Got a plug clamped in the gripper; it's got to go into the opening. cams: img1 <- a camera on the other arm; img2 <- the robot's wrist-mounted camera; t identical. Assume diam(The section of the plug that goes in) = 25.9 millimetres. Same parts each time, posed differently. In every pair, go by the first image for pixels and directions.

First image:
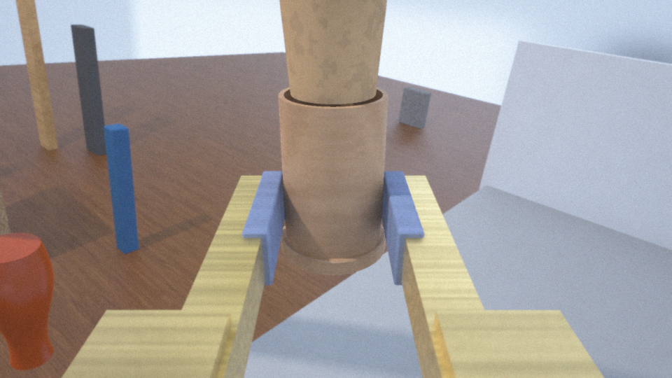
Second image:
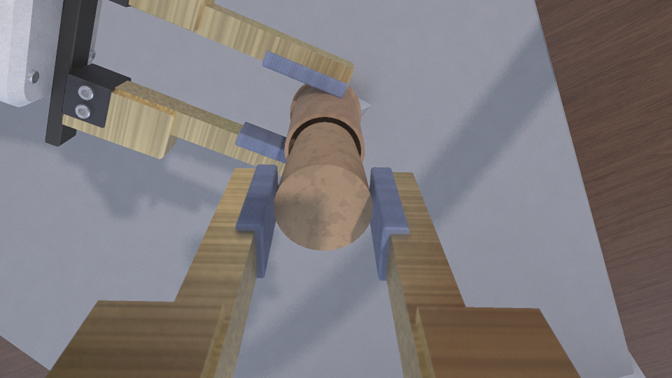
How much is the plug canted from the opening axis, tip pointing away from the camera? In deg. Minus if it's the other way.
0
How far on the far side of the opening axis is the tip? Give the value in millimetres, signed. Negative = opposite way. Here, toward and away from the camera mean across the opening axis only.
0
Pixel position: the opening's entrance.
(333, 93)
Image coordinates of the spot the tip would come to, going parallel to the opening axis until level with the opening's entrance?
(333, 93)
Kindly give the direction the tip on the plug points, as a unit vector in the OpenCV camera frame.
[0.00, 0.90, 0.43]
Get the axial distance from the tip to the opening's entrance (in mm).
0 mm

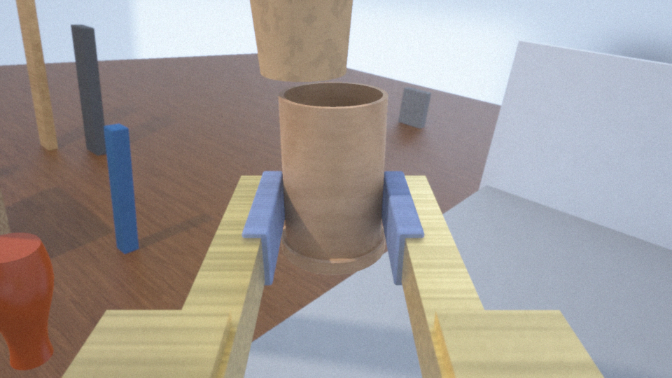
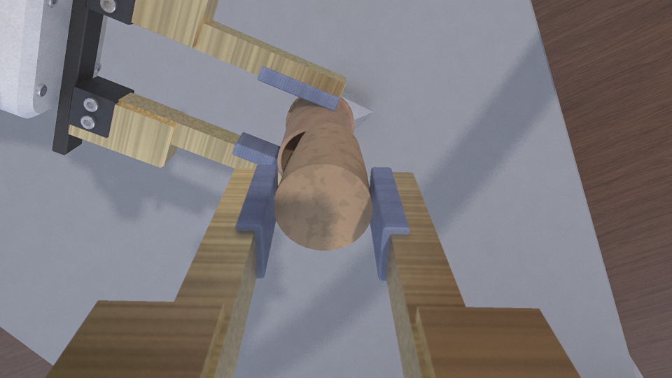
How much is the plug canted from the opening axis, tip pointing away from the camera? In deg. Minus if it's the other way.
1
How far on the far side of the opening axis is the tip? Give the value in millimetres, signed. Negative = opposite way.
2
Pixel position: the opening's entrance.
(333, 93)
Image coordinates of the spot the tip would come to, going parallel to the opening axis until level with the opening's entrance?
(304, 91)
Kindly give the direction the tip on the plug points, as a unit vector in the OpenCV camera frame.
[0.00, 0.89, 0.45]
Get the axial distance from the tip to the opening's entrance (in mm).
5 mm
